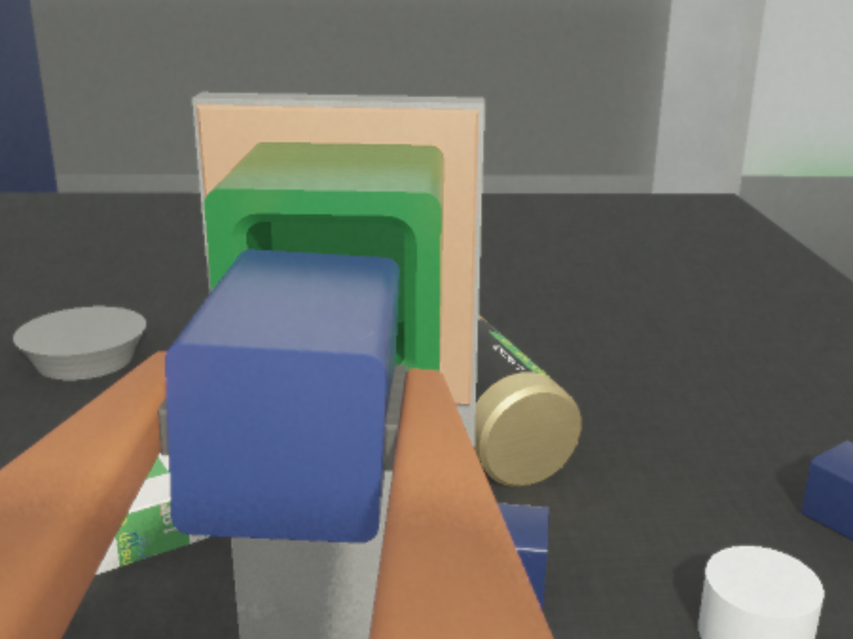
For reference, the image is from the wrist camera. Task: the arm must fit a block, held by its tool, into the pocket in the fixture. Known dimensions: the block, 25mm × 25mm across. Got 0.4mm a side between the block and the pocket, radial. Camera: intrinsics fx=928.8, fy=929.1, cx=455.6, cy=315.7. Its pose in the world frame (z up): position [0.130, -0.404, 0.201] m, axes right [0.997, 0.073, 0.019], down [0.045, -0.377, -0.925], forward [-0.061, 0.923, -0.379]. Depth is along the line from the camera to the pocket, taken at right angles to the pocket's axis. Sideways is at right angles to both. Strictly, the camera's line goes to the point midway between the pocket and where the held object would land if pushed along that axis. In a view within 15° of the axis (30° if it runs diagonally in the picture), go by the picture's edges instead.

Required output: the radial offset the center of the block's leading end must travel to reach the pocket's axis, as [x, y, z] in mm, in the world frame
[0.3, 0.0, 1.2]

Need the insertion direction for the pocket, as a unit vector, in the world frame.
[-0.07, 1.00, 0.00]

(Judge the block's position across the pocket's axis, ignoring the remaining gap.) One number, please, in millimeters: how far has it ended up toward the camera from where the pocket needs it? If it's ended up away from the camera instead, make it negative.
-1.2 mm

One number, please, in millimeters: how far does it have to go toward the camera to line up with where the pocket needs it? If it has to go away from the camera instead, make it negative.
+1.2 mm

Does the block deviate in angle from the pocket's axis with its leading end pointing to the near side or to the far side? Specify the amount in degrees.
Far side, 3 degrees

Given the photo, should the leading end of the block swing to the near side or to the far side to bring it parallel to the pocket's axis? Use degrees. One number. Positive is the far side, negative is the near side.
-3

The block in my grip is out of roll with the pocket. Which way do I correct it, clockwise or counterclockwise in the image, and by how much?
Counterclockwise, by 3°.

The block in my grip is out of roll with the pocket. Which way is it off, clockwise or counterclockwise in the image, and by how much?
Clockwise, by 3°.
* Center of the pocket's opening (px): (326, 301)
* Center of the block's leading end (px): (317, 330)
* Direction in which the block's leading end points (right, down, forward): [-0.02, -0.34, 0.94]
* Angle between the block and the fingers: 5 degrees
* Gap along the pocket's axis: 9.1 mm
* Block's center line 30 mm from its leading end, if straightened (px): (283, 423)
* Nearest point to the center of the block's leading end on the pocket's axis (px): (318, 323)
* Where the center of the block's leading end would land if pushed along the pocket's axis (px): (324, 308)
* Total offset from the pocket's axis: 1.2 mm
